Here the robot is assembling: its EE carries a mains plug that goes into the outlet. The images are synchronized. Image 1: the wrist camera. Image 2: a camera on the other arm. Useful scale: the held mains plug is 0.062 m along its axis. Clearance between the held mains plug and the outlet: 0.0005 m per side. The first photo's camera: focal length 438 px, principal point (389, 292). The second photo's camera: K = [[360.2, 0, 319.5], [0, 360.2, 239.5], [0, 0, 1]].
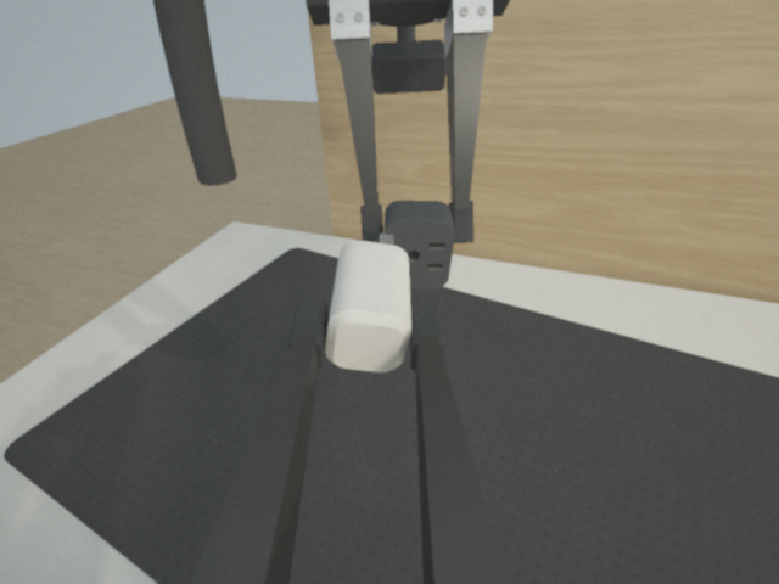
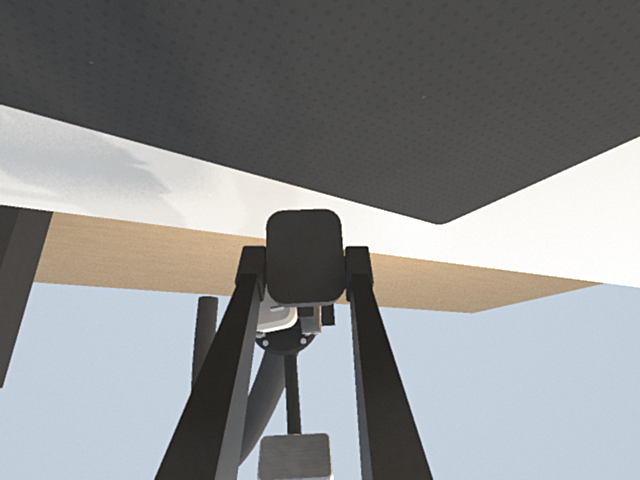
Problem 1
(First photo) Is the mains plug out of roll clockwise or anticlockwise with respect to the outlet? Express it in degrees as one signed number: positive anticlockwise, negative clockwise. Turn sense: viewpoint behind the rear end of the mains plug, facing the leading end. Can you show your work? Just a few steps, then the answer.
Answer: Across its leading end, its midline runs from (355, 242) to (391, 247)
Matched to the outlet, that would run from (355, 244) to (391, 245)
So it's rolled about 9° clockwise
Answer: -9
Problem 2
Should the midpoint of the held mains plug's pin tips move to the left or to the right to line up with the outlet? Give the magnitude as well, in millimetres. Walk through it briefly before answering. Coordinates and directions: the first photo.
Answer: Leading end at (373, 245), outlet at (425, 256)
Gap along the axis ≈ 10.0 mm
Pushed straight in, it lands at (373, 232)
Its miss has a component of 51.0 px to the left
Scale that way ≈ 2.09 px/mm
Offset = 51.0 / 2.09 = 24.4 mm
Answer: 24.4 mm right
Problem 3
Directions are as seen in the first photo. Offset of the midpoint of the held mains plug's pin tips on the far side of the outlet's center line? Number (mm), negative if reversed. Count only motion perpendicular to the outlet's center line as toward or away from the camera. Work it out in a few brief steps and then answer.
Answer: Leading end at (373, 245), outlet at (425, 256)
Gap along the axis ≈ 10.0 mm
Pushed straight in, it lands at (373, 232)
Its miss has a component of 24.6 px nearer to the camera
Scale that way ≈ 1.71 px/mm
Offset = 24.6 / 1.71 = 14.4 mm
Answer: -14.4
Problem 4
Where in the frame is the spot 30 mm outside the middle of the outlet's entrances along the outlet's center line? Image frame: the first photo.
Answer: (429, 297)
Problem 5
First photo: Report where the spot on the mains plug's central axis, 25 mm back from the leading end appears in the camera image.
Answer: (371, 280)
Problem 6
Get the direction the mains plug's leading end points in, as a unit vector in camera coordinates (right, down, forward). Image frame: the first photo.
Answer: [0.01, -0.66, 0.75]
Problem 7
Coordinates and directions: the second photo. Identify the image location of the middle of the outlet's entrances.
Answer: (313, 264)
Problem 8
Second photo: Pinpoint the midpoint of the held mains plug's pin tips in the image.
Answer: (263, 296)
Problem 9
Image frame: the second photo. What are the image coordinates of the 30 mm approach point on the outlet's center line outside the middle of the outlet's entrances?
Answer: (312, 274)
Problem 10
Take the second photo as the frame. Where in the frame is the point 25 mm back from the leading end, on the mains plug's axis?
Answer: (268, 301)
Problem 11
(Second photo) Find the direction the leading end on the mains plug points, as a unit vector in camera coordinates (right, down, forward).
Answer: [0.04, -0.26, -0.96]
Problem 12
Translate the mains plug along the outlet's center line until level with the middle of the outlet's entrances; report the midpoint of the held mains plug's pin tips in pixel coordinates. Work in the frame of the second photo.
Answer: (260, 294)
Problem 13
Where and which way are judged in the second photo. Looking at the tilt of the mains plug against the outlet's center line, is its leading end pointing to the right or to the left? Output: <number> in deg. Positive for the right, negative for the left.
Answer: 0
